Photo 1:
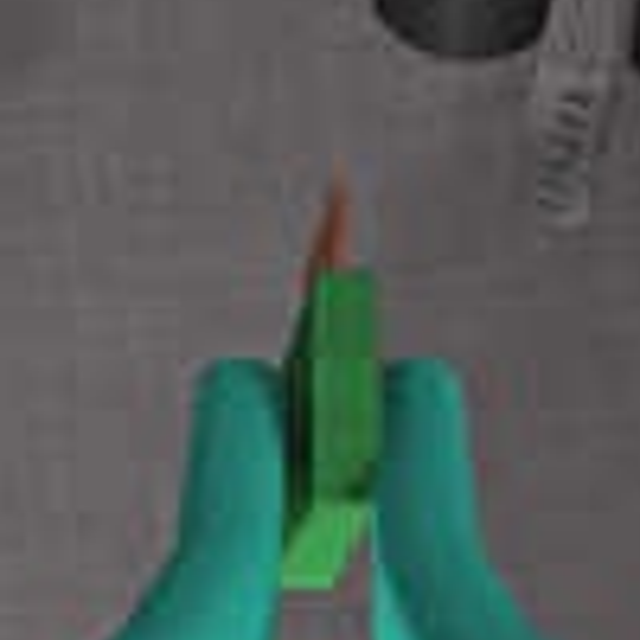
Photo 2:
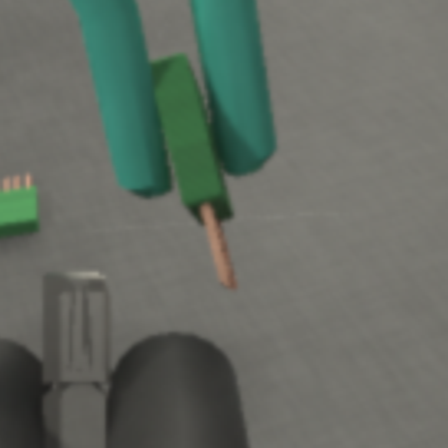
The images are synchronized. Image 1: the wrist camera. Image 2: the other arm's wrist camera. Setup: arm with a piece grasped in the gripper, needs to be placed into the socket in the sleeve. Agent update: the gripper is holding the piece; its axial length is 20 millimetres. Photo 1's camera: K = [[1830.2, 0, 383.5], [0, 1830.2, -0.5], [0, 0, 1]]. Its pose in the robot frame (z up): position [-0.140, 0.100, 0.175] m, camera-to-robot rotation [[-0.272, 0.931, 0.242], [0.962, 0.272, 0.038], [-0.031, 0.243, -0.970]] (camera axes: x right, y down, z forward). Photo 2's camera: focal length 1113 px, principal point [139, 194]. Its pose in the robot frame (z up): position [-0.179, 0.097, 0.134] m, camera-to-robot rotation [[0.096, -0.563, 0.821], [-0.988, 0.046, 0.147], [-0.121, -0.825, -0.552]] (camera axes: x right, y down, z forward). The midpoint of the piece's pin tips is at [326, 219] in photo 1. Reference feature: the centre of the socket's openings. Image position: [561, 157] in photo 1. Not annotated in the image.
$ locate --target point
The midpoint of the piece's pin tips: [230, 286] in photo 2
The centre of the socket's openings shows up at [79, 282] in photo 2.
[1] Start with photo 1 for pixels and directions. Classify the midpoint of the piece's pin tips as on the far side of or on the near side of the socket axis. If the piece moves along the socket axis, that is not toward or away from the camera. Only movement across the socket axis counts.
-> far side
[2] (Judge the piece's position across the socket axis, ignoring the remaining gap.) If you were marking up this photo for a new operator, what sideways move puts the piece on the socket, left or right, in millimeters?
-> Right, 12 mm
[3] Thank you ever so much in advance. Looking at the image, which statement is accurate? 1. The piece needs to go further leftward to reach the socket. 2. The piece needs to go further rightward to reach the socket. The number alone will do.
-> 2
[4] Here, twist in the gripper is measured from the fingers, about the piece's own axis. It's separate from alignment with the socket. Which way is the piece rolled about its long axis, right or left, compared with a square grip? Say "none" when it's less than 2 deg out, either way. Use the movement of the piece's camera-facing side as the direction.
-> right
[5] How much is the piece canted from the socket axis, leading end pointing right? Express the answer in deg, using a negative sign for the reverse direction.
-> -12.6
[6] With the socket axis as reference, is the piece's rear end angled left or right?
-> right
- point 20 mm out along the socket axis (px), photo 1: [496, 511]
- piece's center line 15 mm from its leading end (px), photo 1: [323, 459]
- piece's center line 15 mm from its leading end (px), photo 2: [189, 129]
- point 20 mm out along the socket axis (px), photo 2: [76, 41]
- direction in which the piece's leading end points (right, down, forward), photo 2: [0.24, 0.96, -0.17]
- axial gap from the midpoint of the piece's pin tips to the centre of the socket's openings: 1 mm
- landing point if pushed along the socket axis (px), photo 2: [230, 292]
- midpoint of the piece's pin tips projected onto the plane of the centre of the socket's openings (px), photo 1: [328, 210]
